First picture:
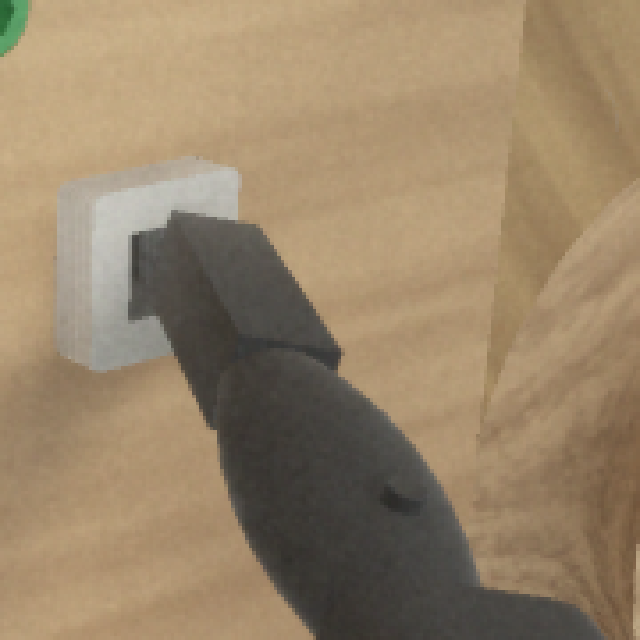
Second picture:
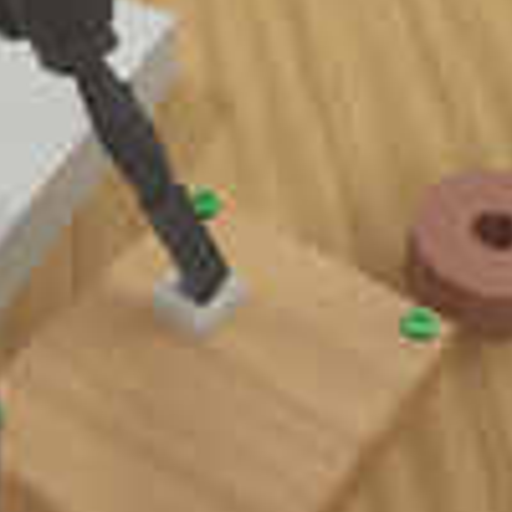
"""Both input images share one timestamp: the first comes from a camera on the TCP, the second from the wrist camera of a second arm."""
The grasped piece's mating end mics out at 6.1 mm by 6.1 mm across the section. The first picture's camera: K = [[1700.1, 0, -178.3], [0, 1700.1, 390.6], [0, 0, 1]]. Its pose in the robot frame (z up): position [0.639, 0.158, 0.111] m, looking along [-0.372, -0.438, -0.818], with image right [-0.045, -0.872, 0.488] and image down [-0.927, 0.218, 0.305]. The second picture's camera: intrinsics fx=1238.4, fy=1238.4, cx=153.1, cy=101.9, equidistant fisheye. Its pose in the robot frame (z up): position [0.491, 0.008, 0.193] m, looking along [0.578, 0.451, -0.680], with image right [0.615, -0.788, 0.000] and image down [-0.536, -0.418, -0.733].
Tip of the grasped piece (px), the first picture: (201, 257)
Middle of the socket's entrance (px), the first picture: (165, 270)
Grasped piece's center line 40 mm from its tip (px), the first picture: (383, 585)
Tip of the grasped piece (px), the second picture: (209, 280)
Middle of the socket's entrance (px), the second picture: (198, 287)
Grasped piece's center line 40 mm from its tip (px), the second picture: (105, 96)
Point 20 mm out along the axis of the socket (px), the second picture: (202, 210)
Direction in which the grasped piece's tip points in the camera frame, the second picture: [0.43, 0.79, 0.43]
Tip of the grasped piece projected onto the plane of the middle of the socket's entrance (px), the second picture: (209, 287)
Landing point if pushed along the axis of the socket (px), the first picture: (182, 250)

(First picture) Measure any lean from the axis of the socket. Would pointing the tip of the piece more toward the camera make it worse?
No

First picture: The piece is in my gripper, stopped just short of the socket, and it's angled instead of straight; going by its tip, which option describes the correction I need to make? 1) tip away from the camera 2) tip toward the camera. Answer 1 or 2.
2

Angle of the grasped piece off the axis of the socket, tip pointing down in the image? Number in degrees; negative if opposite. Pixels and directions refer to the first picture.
-17

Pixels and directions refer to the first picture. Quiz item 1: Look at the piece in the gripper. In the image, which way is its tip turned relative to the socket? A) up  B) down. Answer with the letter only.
A

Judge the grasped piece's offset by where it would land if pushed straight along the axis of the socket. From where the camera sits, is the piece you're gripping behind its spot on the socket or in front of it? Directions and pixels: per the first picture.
Behind

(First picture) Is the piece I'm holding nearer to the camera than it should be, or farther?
It's farther than it should be.

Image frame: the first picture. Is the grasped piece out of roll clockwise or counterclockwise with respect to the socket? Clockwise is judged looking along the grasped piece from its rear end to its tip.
Clockwise

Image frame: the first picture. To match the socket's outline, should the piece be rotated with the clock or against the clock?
against
